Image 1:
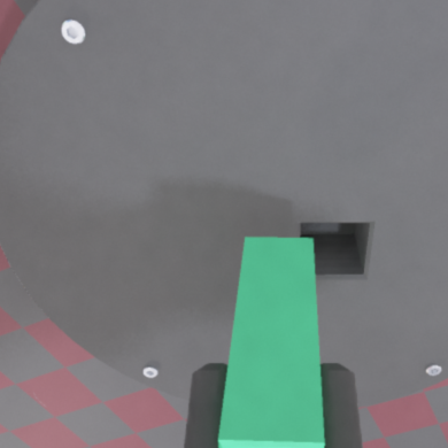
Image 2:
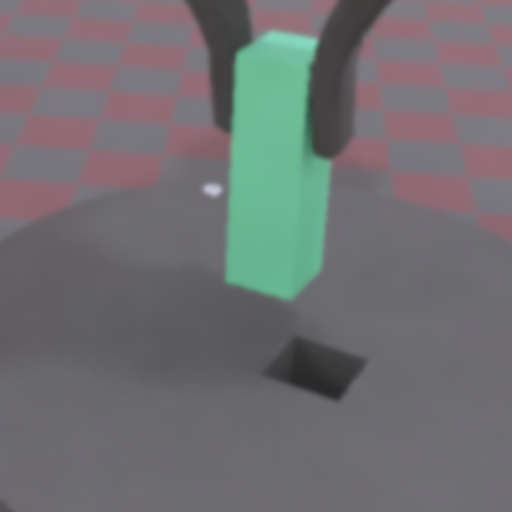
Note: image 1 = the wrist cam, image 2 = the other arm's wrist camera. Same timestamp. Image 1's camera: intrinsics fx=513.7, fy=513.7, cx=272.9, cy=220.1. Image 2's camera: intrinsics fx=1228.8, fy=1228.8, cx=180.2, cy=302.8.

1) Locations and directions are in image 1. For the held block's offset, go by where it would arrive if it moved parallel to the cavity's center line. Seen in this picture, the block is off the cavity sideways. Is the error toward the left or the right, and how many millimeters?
Toward the left, 12.9 mm
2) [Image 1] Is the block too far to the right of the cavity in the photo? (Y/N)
N
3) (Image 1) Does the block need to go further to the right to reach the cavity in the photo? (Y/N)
Y
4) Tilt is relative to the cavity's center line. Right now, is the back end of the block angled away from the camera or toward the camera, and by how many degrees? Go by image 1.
Toward the camera, 2 degrees
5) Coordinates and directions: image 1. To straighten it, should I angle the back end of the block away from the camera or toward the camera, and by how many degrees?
Away from the camera, 2 degrees
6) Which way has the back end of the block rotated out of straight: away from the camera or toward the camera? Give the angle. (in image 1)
Toward the camera, 2°
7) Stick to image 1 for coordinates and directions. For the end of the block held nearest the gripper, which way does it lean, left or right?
left
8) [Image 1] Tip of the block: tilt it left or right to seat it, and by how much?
Left by 2°
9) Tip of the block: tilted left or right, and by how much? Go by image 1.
Right by 2°
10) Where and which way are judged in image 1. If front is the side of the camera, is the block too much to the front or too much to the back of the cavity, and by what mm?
Too much to the front, 8.2 mm.
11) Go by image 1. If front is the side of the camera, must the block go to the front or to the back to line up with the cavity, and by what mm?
To the back, 8.2 mm.
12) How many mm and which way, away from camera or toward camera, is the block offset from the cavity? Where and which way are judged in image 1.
8.2 mm toward the camera.
